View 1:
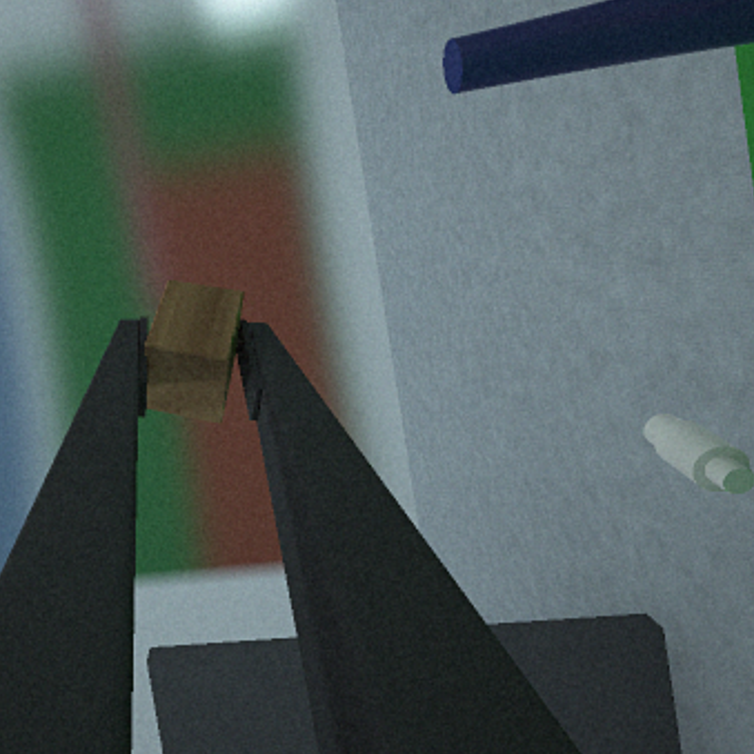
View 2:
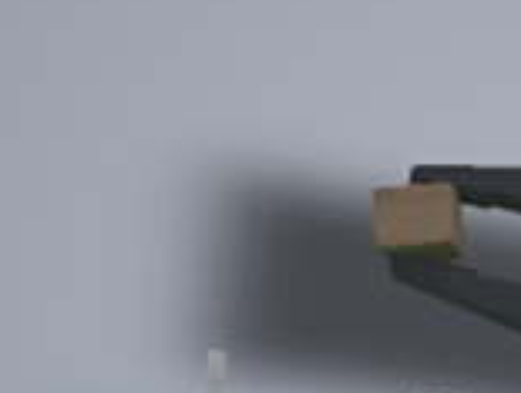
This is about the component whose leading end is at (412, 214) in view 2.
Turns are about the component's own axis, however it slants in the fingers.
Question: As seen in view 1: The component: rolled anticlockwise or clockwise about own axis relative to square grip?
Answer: Clockwise
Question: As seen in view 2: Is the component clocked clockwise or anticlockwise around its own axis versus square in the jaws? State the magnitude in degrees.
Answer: 14 degrees anticlockwise
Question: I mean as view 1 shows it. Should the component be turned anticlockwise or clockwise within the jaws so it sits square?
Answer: Anticlockwise
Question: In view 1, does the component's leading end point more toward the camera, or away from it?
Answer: Away
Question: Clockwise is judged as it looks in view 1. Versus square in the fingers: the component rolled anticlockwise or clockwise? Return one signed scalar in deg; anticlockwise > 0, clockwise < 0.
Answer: -14
